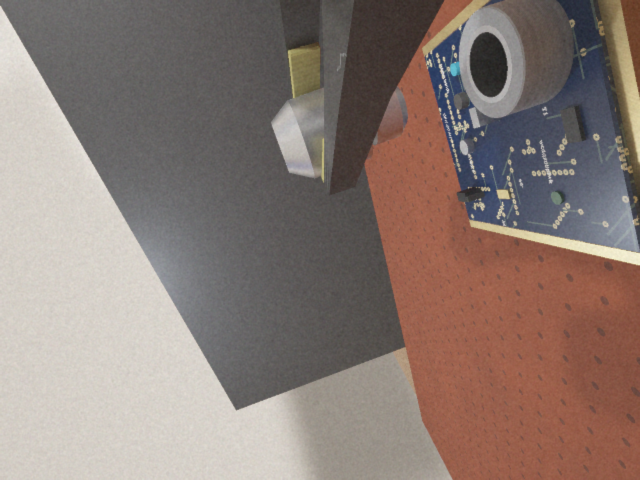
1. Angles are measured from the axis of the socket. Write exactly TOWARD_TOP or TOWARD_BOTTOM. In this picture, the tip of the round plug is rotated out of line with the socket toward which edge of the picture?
TOWARD_TOP
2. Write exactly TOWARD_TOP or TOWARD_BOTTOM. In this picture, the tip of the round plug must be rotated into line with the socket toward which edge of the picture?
TOWARD_BOTTOM
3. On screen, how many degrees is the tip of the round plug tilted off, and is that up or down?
2°, up
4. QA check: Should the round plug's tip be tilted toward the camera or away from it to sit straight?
The tip should be tilted 2° away from the camera.
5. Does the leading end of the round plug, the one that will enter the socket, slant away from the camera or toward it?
toward
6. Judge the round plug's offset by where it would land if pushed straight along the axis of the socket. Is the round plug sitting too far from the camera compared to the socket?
Yes
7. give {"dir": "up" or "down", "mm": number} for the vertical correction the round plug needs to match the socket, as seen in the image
{"dir": "up", "mm": 3.0}
